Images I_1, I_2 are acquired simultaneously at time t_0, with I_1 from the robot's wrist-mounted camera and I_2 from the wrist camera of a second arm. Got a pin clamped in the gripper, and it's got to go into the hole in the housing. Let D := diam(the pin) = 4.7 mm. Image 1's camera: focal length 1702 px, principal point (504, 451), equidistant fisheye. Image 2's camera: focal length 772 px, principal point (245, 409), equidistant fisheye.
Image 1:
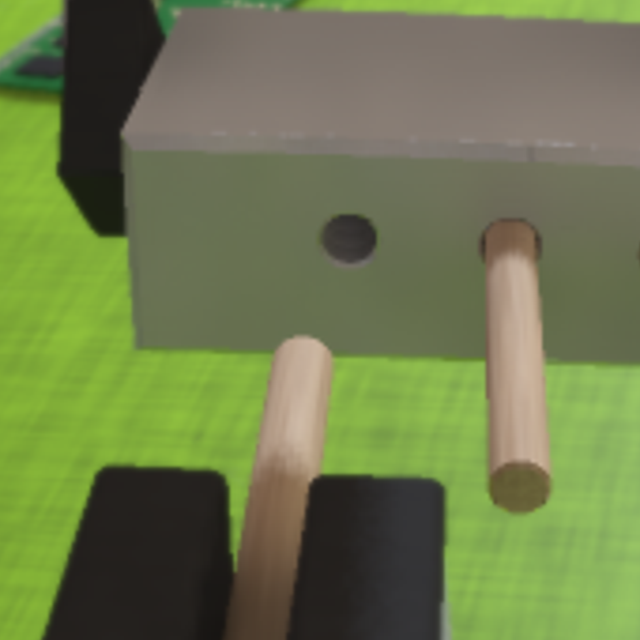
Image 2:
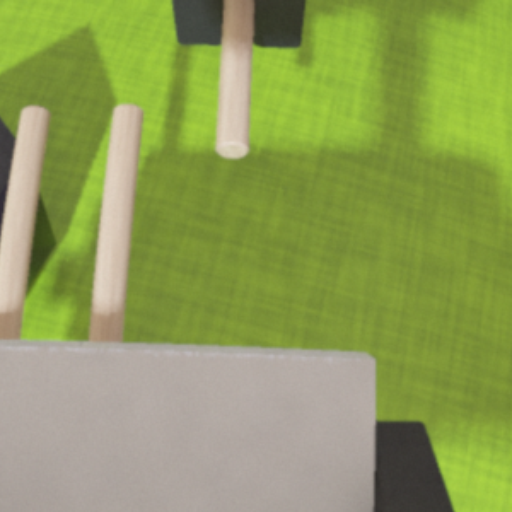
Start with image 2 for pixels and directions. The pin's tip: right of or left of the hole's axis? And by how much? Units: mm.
1 mm right

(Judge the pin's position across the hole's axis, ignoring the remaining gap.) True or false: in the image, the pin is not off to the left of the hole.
True

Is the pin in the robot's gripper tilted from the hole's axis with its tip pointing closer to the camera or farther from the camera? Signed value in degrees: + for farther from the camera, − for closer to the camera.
0

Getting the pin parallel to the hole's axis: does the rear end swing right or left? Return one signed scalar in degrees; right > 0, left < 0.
0

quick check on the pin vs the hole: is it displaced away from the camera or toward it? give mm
toward the camera, 5 mm

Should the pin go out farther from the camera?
Yes
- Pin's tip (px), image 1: (303, 361)
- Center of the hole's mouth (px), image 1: (348, 240)
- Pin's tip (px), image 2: (232, 151)
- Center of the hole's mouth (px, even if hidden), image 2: (211, 361)
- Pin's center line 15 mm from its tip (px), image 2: (236, 67)
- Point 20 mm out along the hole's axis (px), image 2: (218, 226)
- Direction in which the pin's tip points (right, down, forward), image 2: [-0.03, 0.99, -0.16]
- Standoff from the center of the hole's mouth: 30 mm
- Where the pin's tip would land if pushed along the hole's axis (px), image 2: (221, 353)
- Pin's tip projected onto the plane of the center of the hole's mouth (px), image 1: (332, 195)
